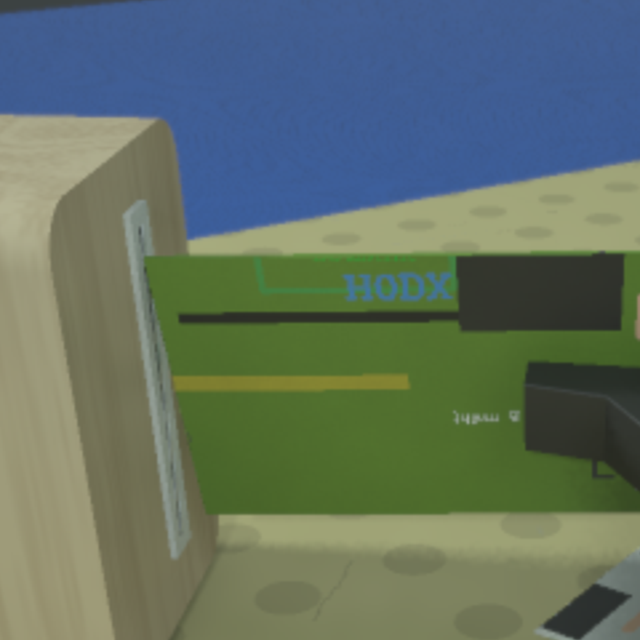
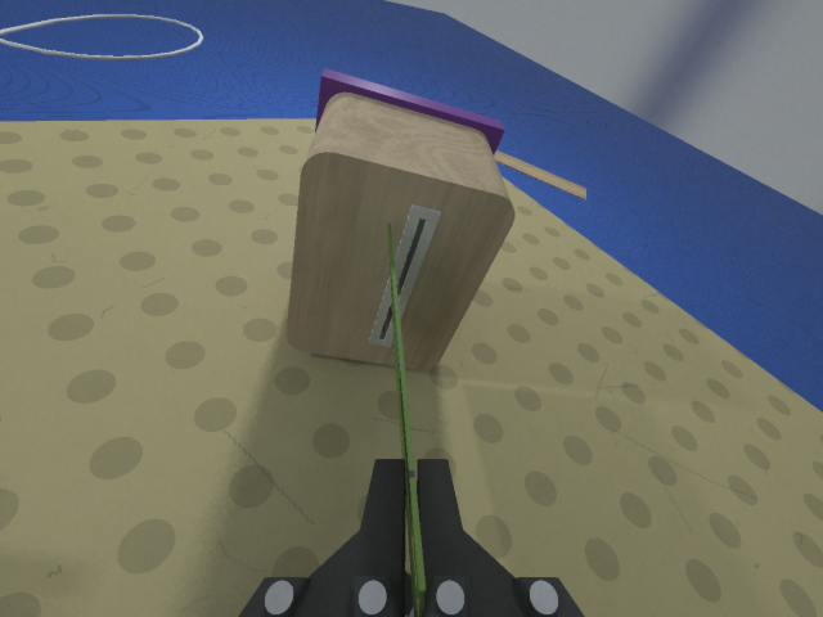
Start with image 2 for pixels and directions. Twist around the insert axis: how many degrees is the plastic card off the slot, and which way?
16°, counterclockwise
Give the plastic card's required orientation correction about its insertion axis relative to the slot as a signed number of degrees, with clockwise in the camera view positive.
16°
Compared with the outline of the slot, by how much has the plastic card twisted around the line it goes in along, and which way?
Anticlockwise, 16°.
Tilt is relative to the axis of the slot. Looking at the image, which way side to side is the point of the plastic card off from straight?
Left
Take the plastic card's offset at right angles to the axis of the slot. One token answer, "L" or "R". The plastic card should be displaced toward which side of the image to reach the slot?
R
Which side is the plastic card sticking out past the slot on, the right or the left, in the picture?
left
